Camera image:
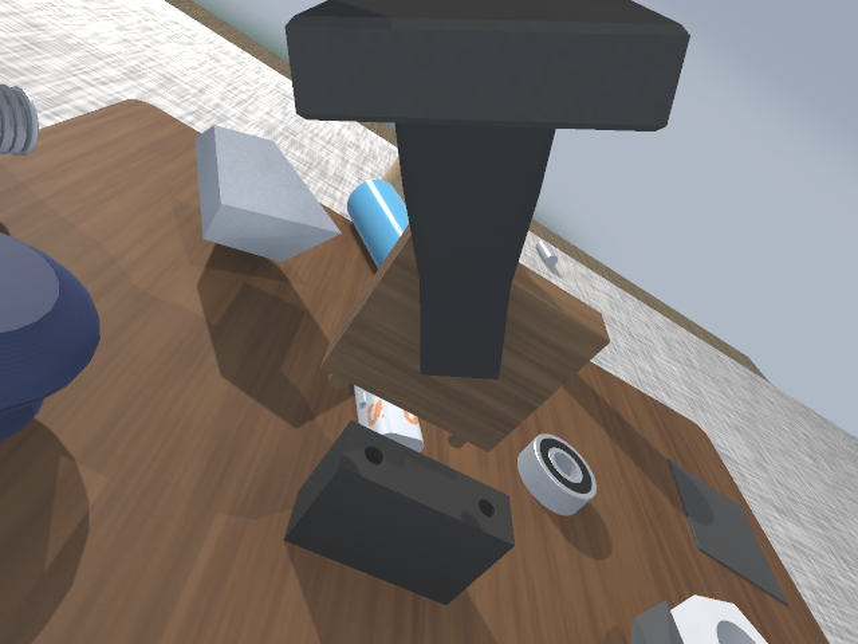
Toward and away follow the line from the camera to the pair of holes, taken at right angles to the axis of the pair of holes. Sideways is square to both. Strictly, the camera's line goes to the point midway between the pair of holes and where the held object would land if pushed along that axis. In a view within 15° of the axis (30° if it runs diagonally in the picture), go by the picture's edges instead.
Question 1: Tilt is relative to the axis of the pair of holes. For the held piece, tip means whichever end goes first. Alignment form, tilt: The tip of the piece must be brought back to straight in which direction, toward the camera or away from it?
The tip must be brought back 5° toward the camera.
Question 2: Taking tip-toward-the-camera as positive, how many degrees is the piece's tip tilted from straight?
-5 degrees
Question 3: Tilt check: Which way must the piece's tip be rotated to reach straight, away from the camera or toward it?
The tip must be rotated 5° toward the camera.
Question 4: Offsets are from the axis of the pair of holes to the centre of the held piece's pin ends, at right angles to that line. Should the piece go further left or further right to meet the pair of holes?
right
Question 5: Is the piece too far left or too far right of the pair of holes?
left
